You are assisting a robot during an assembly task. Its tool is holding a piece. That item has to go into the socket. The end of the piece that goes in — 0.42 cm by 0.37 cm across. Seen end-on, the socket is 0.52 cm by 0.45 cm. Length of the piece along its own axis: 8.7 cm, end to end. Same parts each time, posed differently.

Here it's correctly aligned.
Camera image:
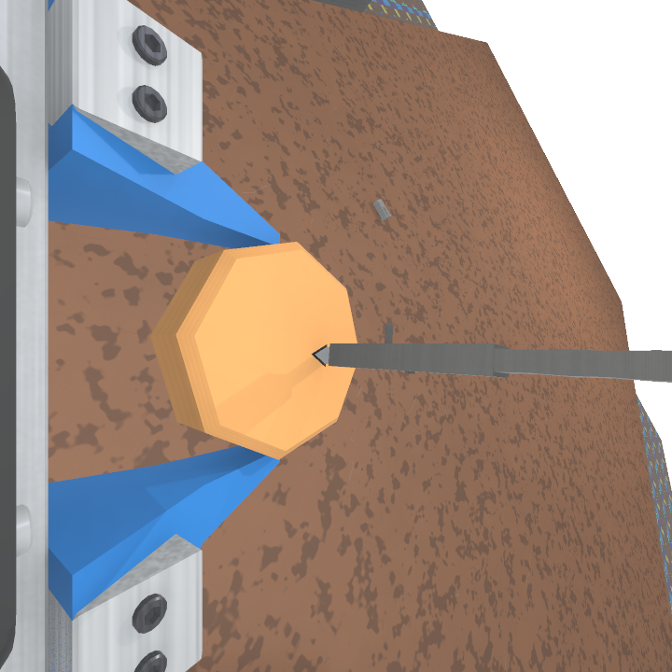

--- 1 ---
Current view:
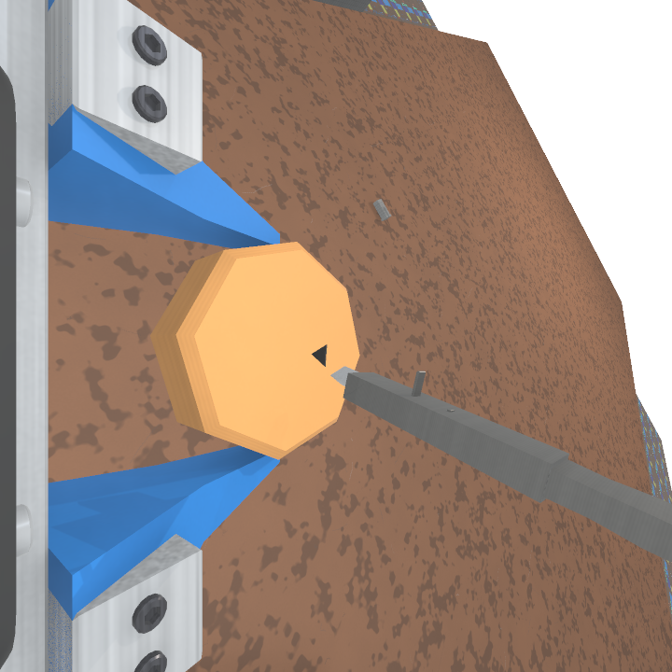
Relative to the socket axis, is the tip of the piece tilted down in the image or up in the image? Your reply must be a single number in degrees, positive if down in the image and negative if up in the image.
-14
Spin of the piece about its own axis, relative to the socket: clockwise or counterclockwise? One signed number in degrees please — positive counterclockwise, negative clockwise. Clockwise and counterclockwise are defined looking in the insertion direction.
4
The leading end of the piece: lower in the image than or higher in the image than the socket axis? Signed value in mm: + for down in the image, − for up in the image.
4.4
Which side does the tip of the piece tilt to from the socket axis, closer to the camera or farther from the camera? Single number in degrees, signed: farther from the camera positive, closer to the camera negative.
3
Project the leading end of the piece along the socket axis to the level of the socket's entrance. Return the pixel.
(305, 372)
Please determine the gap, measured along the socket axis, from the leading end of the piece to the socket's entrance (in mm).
10.9

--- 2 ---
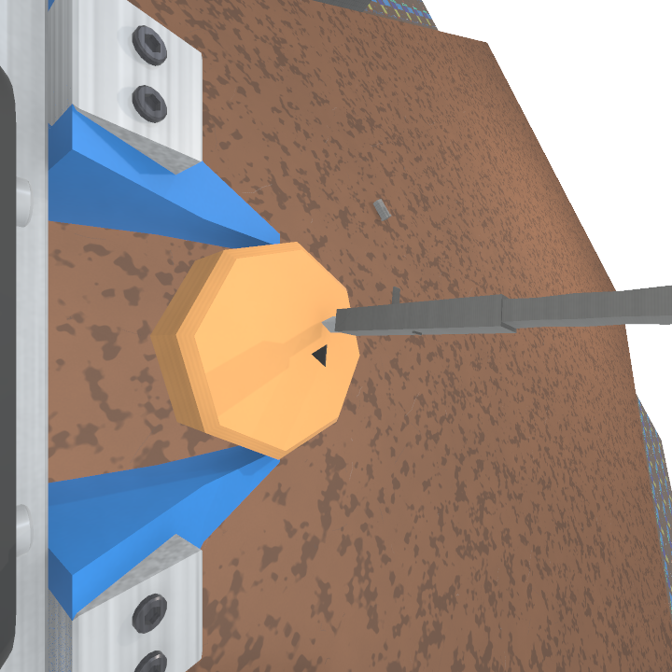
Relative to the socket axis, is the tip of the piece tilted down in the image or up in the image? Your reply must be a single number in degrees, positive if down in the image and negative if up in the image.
0
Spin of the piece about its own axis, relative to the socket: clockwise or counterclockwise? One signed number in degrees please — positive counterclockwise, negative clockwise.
-1
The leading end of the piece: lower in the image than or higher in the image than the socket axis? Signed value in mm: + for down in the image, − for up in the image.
-7.8
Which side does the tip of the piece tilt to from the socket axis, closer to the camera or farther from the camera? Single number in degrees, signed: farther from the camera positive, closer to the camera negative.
0
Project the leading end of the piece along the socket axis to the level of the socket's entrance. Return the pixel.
(324, 324)
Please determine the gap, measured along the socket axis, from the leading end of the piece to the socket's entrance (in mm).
1.1

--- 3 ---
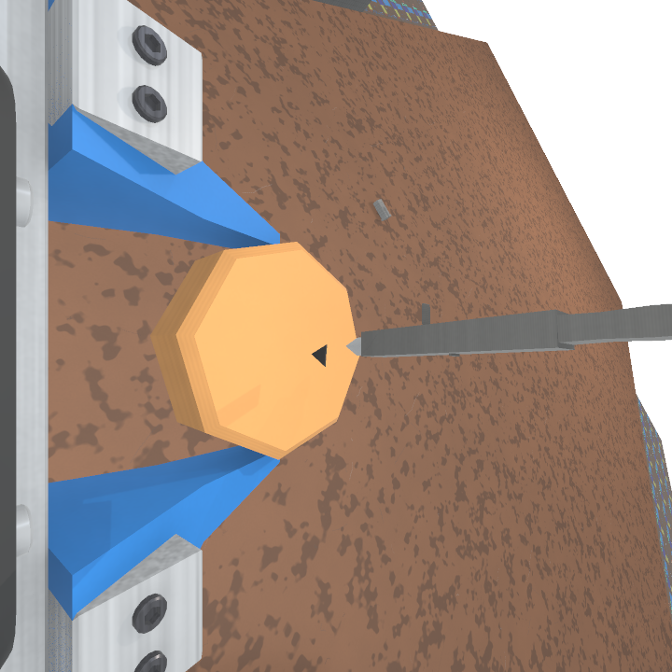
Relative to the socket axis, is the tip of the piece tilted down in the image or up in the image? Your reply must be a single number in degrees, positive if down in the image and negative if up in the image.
3
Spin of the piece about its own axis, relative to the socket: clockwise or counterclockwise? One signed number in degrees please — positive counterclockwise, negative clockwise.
3
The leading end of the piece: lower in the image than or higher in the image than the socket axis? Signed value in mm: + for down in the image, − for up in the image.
-2.2
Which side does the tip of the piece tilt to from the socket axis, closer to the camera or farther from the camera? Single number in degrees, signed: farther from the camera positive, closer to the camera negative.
4
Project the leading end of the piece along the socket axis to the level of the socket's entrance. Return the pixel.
(323, 346)
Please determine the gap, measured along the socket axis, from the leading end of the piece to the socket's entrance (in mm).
10.0

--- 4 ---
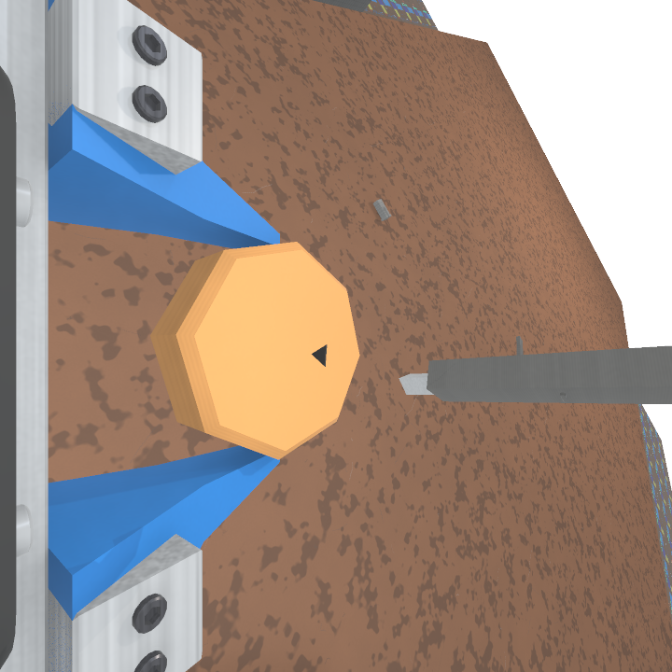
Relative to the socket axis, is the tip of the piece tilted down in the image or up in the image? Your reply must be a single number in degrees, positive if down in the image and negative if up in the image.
6
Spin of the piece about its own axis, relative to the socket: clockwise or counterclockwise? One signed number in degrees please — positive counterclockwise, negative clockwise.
-18
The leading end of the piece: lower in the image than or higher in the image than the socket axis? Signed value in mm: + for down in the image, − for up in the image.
4.8
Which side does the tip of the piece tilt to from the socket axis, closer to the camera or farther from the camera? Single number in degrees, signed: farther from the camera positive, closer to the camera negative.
-5
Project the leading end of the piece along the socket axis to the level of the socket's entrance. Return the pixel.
(312, 373)
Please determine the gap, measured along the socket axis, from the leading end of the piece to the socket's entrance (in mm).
26.7

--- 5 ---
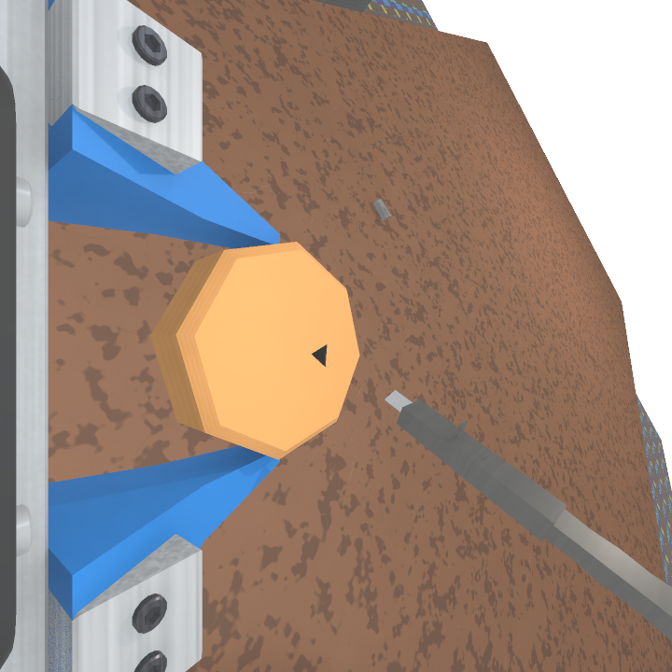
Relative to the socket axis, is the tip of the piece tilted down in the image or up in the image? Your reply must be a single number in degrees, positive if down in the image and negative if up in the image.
-27
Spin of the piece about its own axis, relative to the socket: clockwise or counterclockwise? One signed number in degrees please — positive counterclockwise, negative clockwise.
15
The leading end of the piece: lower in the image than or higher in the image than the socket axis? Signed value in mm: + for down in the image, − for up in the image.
9.3
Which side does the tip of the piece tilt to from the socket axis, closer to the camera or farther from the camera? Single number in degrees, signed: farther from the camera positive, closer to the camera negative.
-5
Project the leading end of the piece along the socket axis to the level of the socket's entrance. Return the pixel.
(365, 394)
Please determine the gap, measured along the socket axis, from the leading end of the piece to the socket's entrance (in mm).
8.5

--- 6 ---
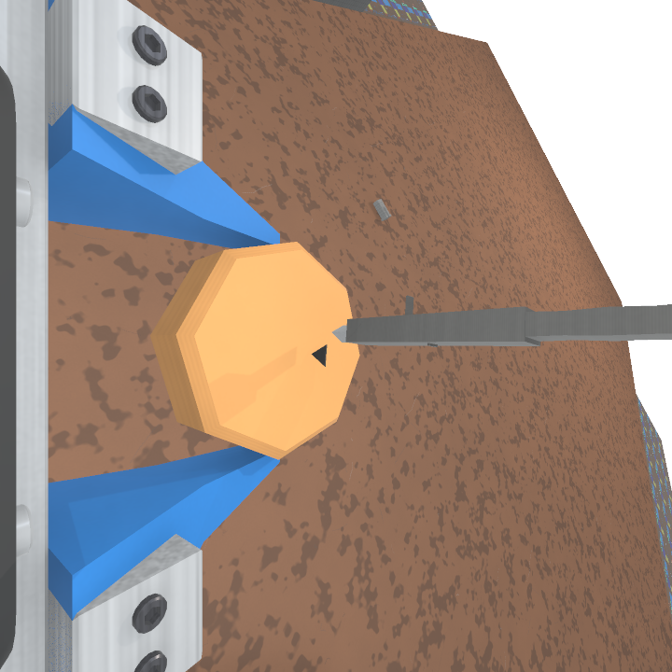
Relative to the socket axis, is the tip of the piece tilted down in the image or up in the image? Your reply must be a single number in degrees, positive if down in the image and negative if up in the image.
0
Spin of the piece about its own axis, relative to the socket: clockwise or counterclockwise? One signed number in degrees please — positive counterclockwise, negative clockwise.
0
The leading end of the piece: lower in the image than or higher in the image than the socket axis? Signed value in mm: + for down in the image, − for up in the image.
-5.4
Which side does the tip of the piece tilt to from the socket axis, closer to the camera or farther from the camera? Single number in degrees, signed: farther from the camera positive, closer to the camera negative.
2
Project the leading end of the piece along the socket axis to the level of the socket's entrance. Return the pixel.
(324, 333)
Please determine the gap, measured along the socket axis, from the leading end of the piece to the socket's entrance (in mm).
5.1

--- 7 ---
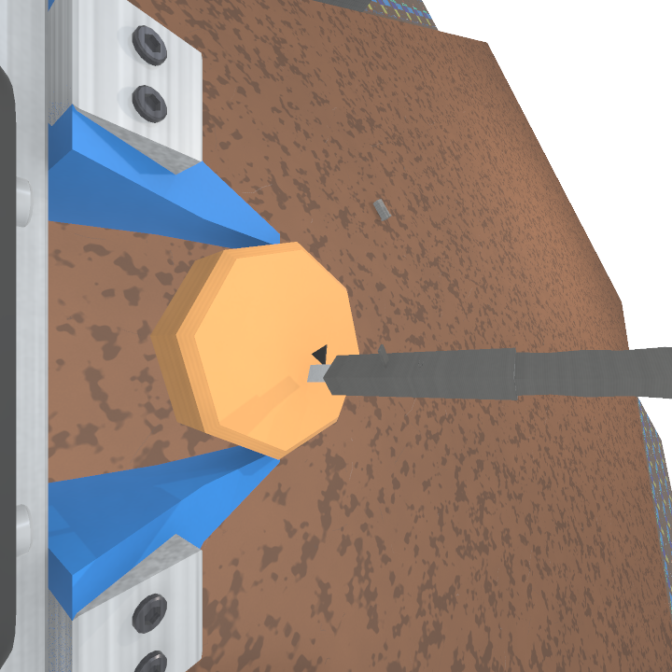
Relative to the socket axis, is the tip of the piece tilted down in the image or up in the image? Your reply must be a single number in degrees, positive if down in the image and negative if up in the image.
4
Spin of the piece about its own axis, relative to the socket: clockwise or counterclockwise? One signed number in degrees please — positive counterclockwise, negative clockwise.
44
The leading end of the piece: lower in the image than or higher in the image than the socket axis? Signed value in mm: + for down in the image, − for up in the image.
5.0
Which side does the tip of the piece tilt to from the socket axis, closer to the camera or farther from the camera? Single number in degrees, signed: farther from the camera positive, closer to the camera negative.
-11
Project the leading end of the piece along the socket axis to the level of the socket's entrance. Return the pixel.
(305, 374)
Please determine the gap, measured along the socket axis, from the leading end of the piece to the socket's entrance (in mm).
2.3
